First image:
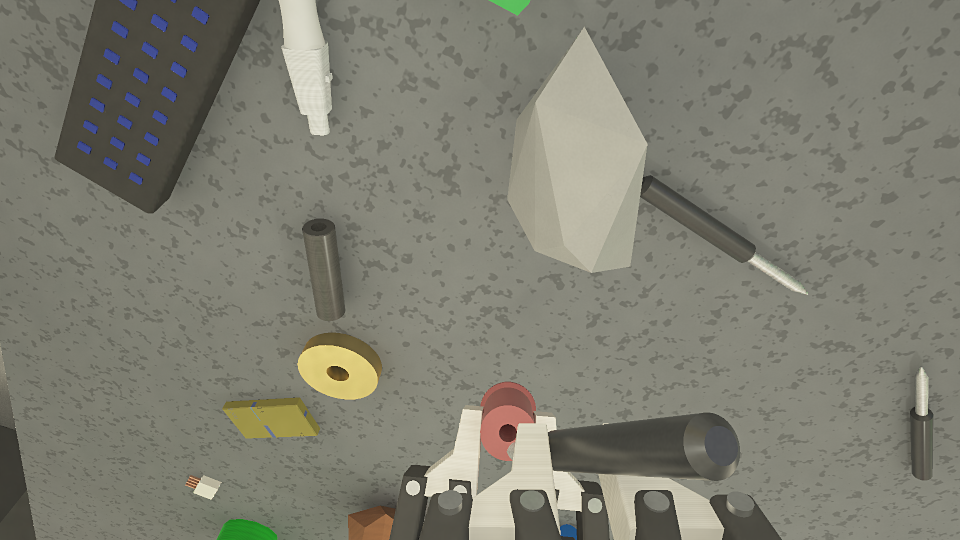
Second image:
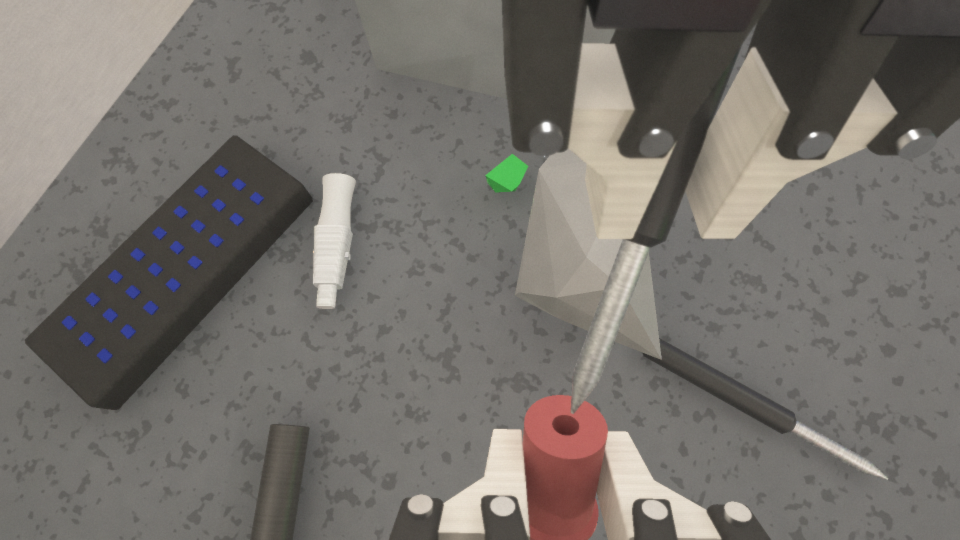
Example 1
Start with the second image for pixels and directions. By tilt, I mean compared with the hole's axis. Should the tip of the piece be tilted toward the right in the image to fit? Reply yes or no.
yes
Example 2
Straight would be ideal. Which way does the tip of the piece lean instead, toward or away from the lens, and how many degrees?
Toward the lens, 23°
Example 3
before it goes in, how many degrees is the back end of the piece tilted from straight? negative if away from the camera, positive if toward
-23°
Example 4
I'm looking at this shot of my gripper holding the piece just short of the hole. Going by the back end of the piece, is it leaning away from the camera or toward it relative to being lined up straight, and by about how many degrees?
Away from the camera, 23°
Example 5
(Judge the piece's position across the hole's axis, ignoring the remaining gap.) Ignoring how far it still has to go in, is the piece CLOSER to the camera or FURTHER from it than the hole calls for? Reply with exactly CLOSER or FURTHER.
CLOSER
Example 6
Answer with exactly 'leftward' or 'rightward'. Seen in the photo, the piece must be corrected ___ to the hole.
leftward
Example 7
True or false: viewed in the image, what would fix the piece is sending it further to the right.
False
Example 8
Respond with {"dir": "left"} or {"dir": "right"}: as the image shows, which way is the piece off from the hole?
{"dir": "right"}
